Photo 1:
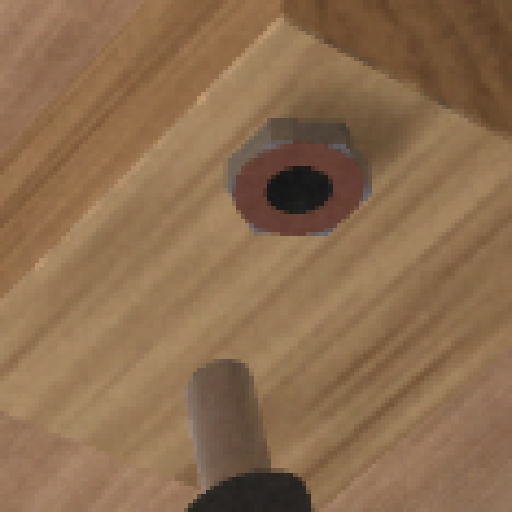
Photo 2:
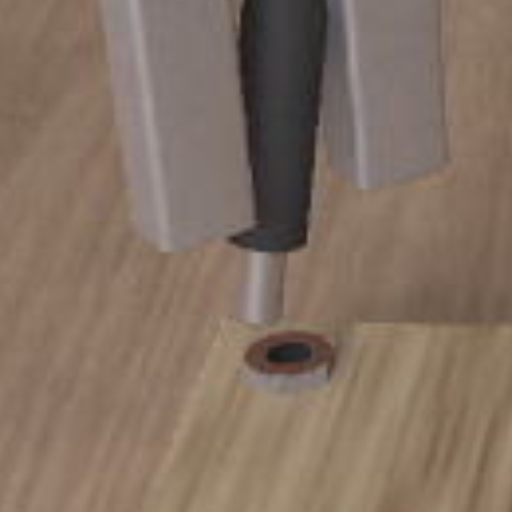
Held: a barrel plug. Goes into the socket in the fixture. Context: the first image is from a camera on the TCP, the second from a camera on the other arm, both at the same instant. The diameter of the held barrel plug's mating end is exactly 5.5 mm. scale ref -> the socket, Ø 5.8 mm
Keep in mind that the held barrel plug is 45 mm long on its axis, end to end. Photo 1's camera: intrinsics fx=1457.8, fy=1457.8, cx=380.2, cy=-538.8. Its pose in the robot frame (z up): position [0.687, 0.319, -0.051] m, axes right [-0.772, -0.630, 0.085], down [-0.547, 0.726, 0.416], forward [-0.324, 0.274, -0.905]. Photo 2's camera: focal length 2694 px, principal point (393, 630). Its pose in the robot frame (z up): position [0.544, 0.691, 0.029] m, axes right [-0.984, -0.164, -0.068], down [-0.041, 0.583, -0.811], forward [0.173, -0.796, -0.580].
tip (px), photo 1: (216, 374)
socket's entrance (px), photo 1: (299, 190)
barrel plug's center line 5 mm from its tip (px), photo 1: (228, 435)
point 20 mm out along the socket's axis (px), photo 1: (308, 427)
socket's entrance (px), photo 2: (288, 353)
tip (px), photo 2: (258, 321)
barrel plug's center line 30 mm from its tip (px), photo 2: (278, 82)
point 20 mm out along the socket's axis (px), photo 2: (273, 210)
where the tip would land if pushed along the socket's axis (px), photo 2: (266, 396)
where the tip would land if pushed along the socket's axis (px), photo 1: (218, 257)
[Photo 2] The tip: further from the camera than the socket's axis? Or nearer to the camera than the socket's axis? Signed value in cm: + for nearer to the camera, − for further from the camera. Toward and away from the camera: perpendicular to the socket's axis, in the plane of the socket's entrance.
0.99
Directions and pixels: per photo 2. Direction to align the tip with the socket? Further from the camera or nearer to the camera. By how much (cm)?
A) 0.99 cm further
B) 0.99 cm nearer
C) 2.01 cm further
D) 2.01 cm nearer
A
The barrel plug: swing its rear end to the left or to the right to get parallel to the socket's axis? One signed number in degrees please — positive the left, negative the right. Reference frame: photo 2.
10.3
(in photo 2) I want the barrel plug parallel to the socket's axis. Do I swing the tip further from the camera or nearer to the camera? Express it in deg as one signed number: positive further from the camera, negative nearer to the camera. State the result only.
4.6
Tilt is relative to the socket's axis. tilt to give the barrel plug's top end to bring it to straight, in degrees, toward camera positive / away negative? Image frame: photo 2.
+4.6°
